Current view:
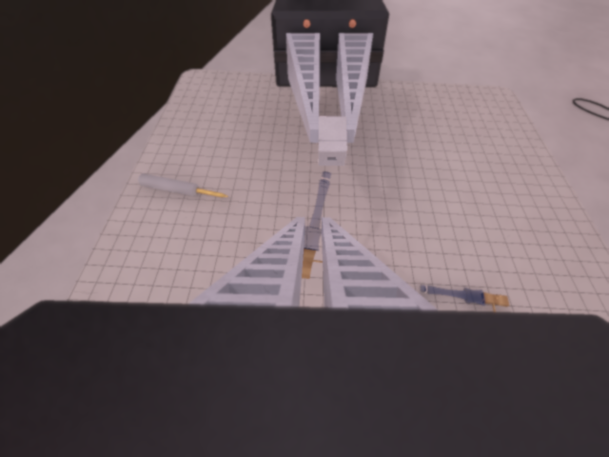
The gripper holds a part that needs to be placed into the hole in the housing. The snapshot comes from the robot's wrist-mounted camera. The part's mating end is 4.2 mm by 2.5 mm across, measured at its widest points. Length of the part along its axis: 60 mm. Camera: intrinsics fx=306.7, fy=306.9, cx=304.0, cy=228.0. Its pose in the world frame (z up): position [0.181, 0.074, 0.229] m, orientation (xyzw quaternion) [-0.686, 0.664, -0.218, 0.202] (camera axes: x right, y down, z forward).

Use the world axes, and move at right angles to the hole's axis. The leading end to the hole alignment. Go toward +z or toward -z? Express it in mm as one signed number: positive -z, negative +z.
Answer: -7
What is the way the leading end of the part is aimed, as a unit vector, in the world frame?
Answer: [0.76, -0.18, 0.62]
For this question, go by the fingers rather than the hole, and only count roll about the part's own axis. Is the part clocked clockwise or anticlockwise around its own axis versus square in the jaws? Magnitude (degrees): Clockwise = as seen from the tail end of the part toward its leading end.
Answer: Hard to tell from this view: somewhere between 35° clockwise and 13° anticlockwise. I'd look again from closer, or from another side.
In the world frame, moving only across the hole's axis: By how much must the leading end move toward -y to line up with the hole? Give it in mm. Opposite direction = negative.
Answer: 2
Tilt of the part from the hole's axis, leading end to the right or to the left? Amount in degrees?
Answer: Right, 13°
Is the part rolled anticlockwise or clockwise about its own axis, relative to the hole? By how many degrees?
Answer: Unclear from this view: probably between 74° clockwise and 25° clockwise. I'd look again from closer, or from another side.
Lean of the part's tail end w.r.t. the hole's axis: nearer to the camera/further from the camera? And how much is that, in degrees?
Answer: Further, 27°
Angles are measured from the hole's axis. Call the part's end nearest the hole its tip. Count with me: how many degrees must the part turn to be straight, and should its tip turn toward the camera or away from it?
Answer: 27 degrees, away from the camera.
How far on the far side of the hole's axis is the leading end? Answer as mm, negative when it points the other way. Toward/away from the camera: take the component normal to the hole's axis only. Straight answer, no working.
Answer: 7
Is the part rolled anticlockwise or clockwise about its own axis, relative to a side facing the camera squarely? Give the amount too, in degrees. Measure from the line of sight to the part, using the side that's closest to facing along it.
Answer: Unclear from this view: probably between 42° clockwise and 6° anticlockwise. I'd look again from closer, or from another side.
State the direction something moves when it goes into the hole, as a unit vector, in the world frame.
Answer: [0.98, 0.00, 0.20]
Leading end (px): [327, 172]
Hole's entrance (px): [332, 158]
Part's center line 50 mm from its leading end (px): [306, 260]
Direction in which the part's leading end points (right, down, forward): [0.22, -0.97, -0.08]
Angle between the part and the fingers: 75°
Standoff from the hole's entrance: 4 mm
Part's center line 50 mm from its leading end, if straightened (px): [327, 259]
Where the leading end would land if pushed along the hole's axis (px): [327, 166]
